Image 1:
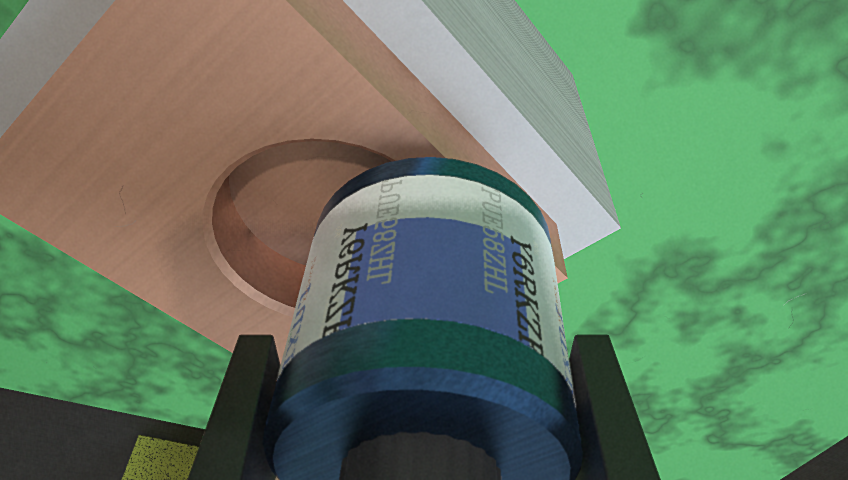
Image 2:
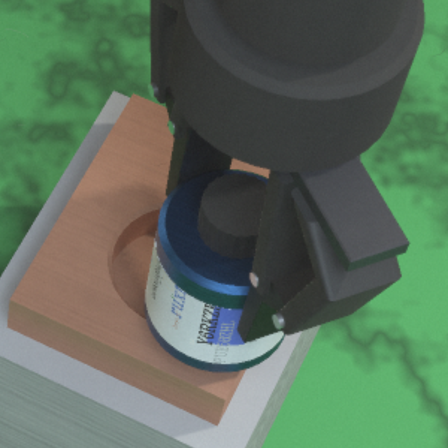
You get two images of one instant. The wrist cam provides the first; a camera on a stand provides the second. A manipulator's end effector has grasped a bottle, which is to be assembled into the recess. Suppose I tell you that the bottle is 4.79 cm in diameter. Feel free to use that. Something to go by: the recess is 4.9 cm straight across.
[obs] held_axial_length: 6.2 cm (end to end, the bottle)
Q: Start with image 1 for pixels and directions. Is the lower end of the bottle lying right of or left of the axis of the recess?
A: Right
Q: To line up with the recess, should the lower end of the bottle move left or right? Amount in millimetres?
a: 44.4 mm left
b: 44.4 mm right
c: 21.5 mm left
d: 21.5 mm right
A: c
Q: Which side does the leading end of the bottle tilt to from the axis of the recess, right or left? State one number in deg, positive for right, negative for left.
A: 1
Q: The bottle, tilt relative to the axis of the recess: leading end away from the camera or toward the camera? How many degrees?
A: 0 degrees
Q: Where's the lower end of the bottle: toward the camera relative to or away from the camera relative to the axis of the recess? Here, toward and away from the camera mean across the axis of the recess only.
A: Toward
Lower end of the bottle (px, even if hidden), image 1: [432, 247]
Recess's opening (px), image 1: [328, 243]
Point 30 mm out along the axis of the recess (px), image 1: [306, 358]
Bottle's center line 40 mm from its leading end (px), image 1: [423, 416]
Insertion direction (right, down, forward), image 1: [0.02, -0.67, 0.74]
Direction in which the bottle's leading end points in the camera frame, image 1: [0.04, -0.67, 0.74]
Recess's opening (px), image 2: [184, 264]
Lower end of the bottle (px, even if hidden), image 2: [215, 313]
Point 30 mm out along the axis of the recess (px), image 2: [195, 215]
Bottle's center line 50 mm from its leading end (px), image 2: [235, 227]
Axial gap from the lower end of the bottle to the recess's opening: 1.8 mm
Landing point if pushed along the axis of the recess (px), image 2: [214, 315]
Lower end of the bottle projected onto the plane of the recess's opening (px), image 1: [432, 241]
